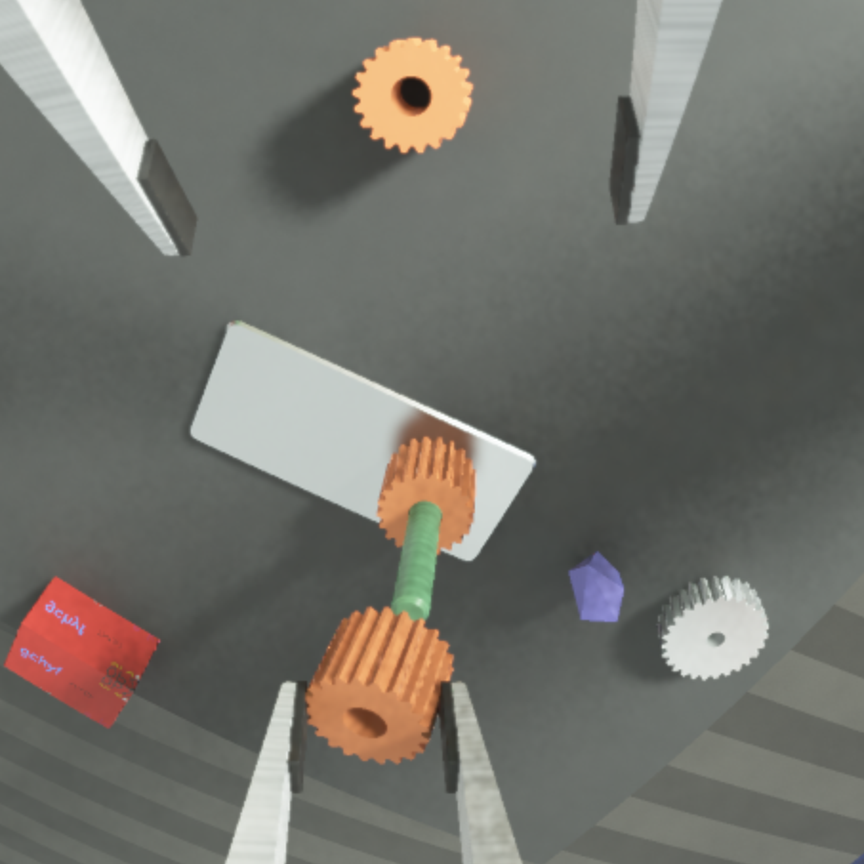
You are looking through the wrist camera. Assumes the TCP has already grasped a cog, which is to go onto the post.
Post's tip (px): (409, 613)
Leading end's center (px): (393, 652)
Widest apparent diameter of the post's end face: 28 px
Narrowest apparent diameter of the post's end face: 21 px
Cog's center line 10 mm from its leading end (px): (378, 690)
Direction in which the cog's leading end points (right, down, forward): [0.30, -0.47, 0.83]
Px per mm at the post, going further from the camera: 3.8
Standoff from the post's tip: 12 mm
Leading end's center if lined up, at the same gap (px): (403, 653)
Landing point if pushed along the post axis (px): (400, 612)
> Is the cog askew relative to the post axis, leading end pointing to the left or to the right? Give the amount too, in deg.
Right, 9°
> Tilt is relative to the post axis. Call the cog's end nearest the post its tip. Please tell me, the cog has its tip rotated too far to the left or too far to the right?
Too far to the right.
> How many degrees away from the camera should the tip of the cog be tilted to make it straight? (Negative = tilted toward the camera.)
5°
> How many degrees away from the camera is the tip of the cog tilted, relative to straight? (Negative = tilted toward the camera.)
-5°
